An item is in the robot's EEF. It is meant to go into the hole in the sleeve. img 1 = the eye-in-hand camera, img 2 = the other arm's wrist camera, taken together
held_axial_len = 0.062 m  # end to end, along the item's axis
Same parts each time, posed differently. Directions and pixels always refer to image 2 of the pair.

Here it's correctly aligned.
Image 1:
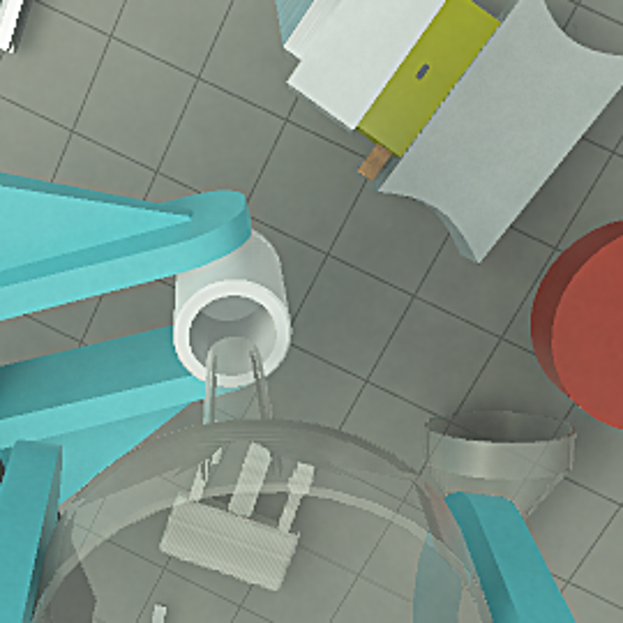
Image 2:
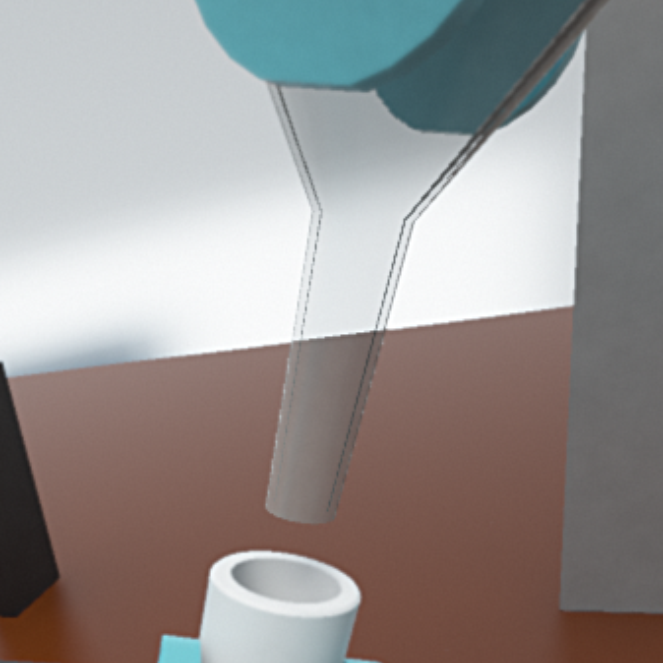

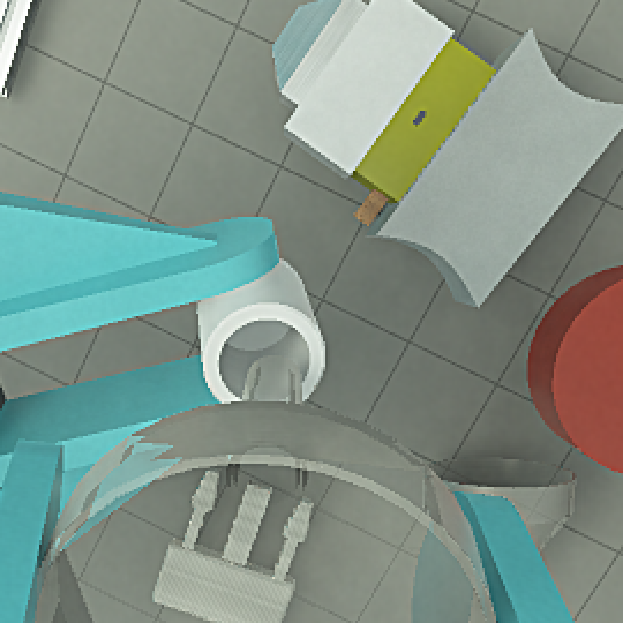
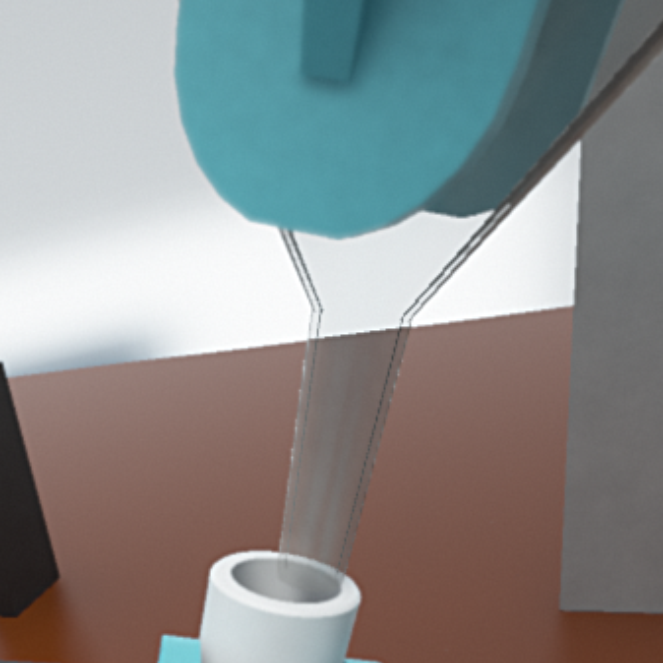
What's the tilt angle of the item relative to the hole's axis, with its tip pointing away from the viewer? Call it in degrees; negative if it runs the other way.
7.0
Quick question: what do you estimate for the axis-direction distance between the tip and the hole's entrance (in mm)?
0.6
